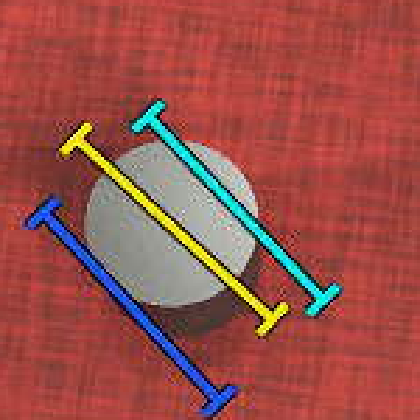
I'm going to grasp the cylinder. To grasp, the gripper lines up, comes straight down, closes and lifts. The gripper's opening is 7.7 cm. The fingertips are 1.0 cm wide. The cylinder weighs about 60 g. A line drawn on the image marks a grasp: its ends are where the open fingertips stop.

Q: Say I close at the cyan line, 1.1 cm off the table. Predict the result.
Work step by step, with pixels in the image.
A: Open fingertips: [148, 116] and [323, 300]
Way in: clear.
The fingers overlap it by 2.6 cm from their tips.
They meet a corner or a slope.
That's too steep for friction to hold.
Answer: It slips out as the fingers close.
